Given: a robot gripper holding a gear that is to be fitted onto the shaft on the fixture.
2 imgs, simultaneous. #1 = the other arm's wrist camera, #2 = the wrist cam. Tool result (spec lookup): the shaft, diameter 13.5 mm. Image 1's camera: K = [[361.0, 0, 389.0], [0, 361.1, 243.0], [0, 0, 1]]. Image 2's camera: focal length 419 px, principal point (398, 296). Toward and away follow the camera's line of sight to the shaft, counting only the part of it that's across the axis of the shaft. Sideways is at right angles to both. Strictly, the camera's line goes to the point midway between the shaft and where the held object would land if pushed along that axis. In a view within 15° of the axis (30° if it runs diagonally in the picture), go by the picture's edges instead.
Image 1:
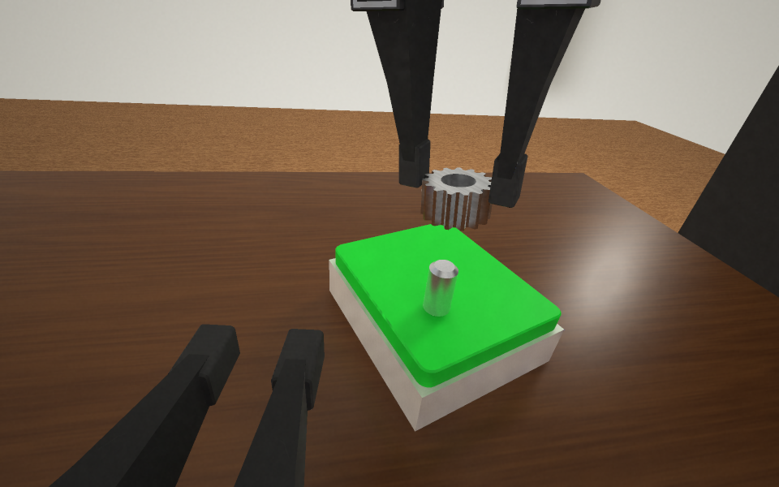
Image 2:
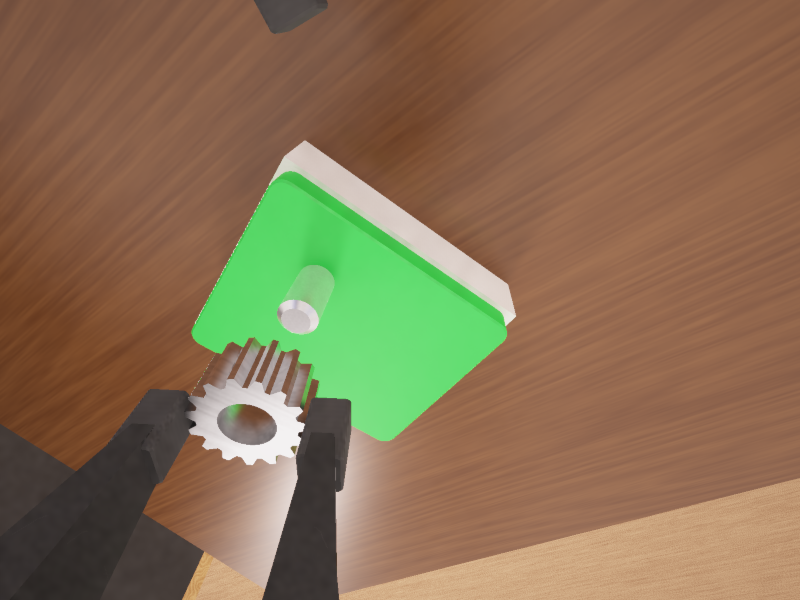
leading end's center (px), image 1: (454, 213)
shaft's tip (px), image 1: (444, 265)
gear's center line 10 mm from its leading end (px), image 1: (457, 191)
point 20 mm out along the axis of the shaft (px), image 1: (452, 228)
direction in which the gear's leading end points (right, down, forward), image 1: [0.01, 0.85, 0.53]
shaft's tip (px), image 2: (295, 321)
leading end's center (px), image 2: (265, 380)
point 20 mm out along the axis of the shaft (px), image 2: (274, 363)
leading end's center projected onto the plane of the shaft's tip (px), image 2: (295, 321)
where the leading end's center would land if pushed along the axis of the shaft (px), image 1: (444, 265)

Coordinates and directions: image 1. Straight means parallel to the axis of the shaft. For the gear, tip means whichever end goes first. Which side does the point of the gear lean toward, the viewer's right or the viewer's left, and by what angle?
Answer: The viewer's right, 5°

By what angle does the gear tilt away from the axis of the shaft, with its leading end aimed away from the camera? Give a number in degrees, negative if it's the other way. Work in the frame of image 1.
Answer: 0

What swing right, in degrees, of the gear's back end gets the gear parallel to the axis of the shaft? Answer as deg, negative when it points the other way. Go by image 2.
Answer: -4

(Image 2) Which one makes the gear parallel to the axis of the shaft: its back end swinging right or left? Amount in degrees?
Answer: left, 4 degrees
